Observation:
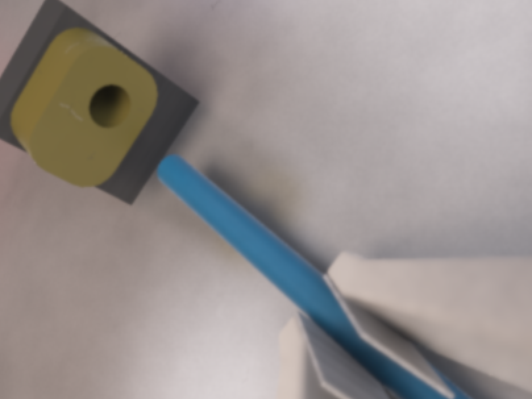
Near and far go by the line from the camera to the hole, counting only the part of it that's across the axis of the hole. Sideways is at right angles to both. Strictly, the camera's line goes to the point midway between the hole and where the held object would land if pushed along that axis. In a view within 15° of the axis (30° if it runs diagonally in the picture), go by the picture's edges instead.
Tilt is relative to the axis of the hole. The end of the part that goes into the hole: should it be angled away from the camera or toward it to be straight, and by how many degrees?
Away from the camera, 3°
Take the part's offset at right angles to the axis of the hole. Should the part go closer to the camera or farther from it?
Closer
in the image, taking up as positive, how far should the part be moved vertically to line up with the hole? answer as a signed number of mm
+1.4 mm
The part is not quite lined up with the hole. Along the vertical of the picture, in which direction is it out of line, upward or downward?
Downward
